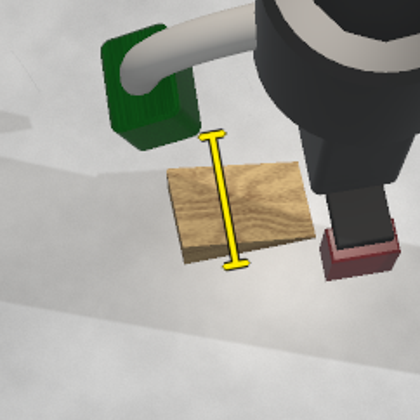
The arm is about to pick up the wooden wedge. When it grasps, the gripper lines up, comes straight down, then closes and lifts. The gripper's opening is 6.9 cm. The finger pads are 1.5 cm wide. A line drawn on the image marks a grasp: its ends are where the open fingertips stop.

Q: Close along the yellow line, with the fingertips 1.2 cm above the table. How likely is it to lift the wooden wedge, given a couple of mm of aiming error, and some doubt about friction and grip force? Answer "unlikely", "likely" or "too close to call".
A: likely
